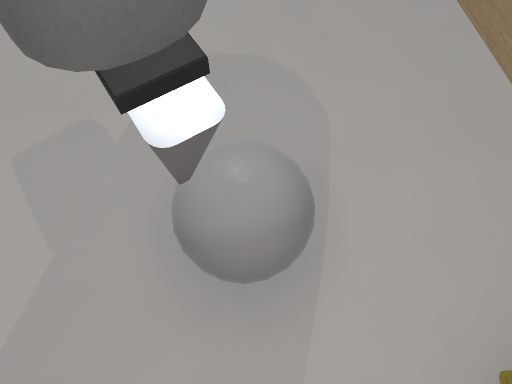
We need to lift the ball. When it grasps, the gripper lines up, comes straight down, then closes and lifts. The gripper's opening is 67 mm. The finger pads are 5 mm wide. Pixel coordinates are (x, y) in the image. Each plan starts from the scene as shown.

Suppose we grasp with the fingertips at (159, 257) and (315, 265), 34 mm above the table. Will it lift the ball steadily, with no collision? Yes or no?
No

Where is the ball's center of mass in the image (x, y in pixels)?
(243, 210)

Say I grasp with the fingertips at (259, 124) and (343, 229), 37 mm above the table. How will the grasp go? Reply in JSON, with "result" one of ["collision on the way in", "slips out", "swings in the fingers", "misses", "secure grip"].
{"result": "slips out"}
